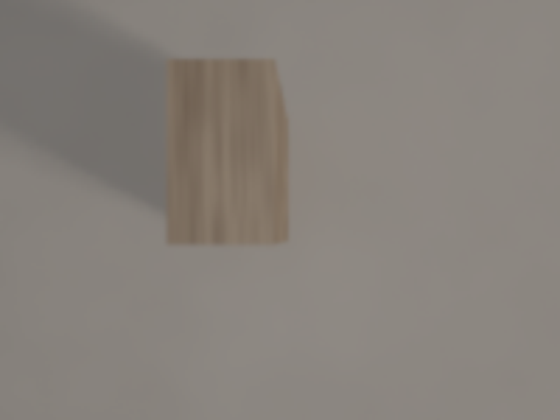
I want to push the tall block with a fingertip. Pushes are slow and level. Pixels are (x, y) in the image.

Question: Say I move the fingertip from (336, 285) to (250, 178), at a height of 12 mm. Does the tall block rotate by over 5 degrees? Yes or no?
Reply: Yes
